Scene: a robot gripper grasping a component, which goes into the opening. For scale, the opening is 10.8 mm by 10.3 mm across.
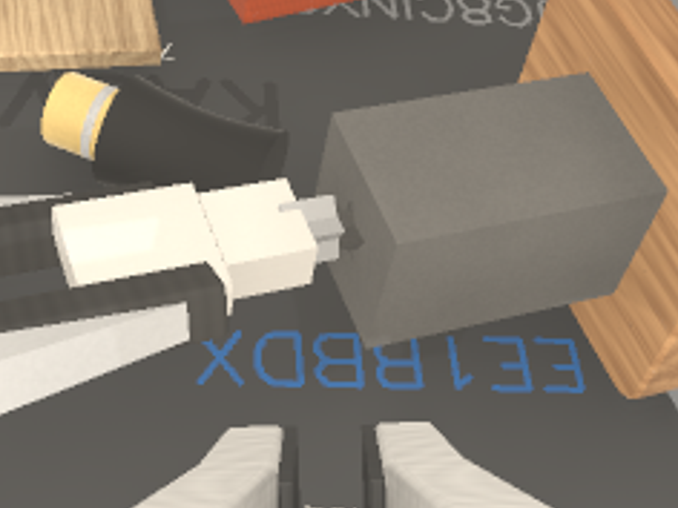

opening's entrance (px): (349,232)
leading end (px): (332,224)
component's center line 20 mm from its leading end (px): (199,249)
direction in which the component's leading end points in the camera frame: [0.93, -0.19, 0.30]
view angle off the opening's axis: 70°
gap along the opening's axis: 1.6 mm
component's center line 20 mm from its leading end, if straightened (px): (199,249)
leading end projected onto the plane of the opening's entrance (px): (343,222)
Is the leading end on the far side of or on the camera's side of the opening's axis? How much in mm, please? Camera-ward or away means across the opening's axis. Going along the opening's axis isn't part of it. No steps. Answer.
1.6 mm to the far side
